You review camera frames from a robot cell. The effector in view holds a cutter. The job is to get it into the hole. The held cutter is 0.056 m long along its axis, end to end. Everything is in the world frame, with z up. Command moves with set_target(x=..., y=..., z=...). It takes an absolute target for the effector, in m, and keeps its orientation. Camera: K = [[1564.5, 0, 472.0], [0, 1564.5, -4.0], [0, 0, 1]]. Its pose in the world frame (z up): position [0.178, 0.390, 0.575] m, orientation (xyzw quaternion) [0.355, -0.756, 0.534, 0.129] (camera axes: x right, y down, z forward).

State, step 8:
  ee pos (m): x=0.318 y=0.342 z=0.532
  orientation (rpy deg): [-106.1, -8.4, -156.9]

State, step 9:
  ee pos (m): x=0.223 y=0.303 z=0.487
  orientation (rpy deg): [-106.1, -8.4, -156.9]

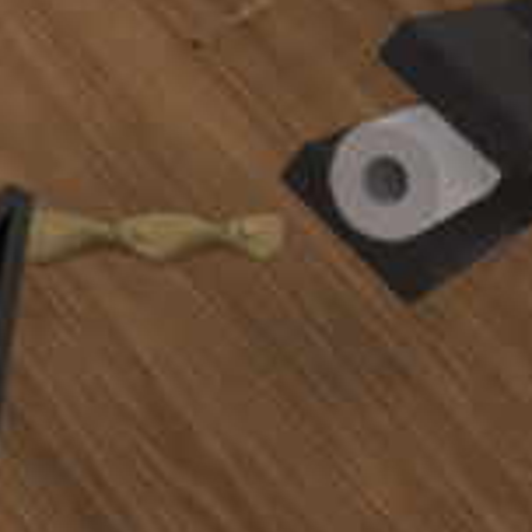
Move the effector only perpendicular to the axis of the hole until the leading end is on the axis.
set_target(x=0.223, y=0.303, z=0.488)

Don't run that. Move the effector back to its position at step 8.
set_target(x=0.318, y=0.342, z=0.532)

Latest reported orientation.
[-106.1, -8.4, -156.9]
